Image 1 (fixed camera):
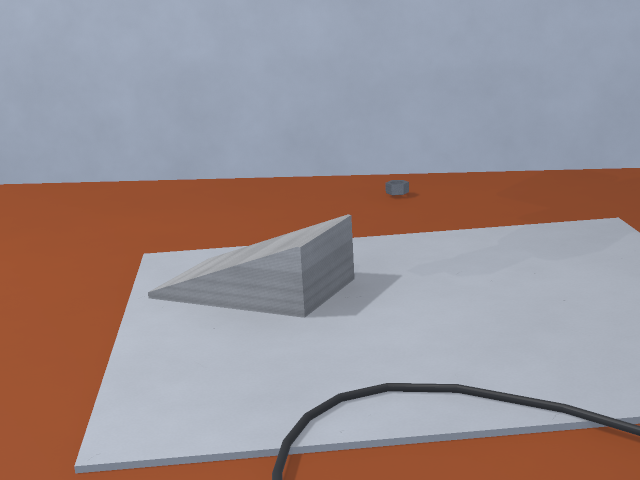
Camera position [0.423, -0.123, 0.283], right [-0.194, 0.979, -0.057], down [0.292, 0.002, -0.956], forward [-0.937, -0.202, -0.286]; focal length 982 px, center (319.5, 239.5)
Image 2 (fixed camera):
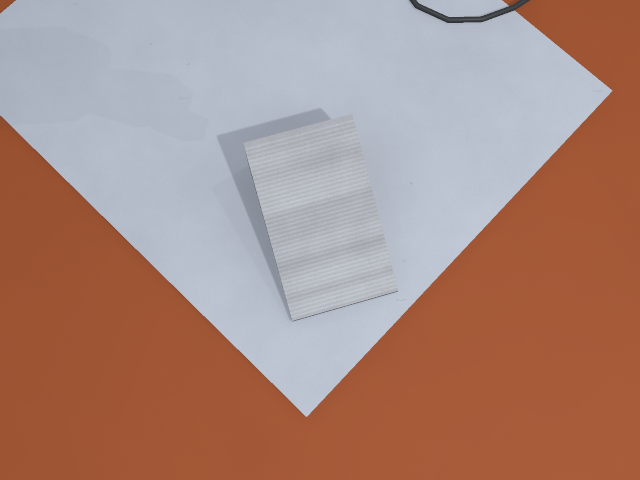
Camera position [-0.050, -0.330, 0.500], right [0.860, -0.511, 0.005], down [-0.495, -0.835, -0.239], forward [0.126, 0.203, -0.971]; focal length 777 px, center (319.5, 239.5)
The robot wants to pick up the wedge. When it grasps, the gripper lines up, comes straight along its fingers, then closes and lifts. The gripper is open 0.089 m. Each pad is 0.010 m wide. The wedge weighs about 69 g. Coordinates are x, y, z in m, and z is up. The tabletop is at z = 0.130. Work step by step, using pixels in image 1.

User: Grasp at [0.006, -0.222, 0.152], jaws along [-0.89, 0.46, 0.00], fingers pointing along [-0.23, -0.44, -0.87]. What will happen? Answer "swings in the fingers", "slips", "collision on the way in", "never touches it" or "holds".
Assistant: Open fingertips: [234, 275] and [358, 223]
Their height above the table: 0.022 m
Way in: clear.
The fingers overlap it by 0.015 m from their tips.
Width at the pads: 0.056 m
Once gripped, the pads press on it about 10° from head-on.
Weight: about 69 g
Center of mass: [272, 268]
The pads can hold that.
Answer: holds
